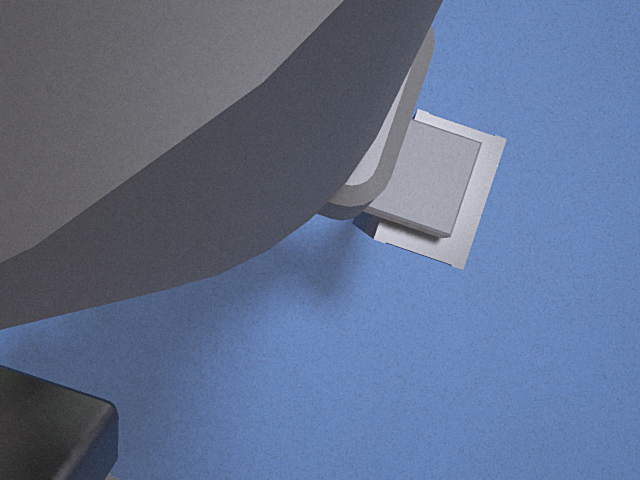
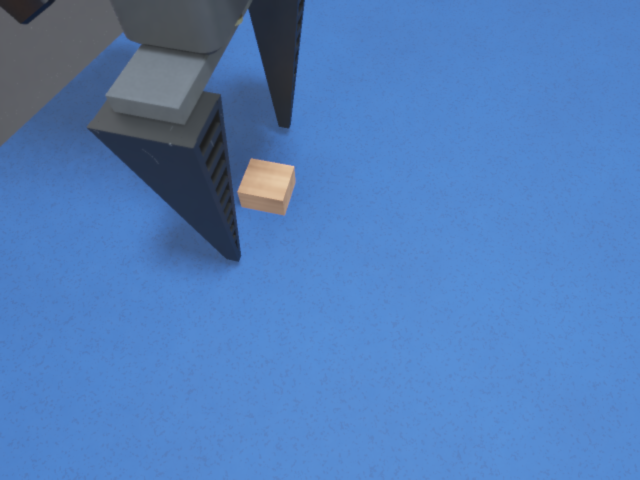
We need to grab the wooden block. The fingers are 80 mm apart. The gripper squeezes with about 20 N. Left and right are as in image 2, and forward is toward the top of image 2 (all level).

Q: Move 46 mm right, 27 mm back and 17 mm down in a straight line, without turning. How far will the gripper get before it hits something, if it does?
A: About 24 mm
